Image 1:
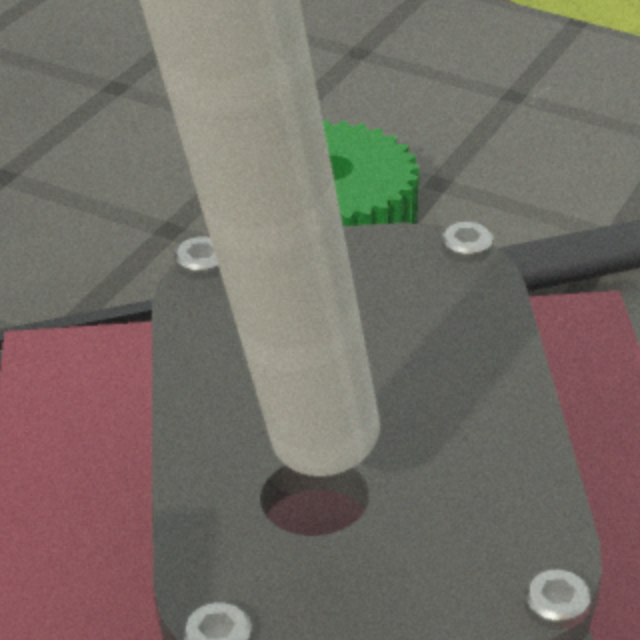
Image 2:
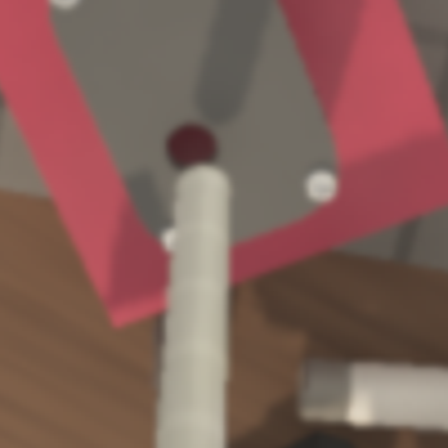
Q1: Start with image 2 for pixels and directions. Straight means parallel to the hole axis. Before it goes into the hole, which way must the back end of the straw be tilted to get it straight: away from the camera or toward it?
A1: The back end must be tilted 15° toward the camera.

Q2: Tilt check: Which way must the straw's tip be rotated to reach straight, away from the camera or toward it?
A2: The tip must be rotated 15° away from the camera.

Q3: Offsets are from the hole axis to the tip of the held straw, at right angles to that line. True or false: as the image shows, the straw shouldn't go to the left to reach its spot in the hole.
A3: False

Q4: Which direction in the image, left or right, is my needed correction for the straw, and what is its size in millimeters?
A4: Left, 2 mm

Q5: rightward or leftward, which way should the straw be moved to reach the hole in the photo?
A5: leftward

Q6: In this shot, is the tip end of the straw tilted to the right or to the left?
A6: It's tilted to the right.

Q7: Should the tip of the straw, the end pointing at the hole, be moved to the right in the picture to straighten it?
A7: No

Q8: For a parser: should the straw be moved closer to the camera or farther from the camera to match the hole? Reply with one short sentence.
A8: It should be moved closer to the camera.
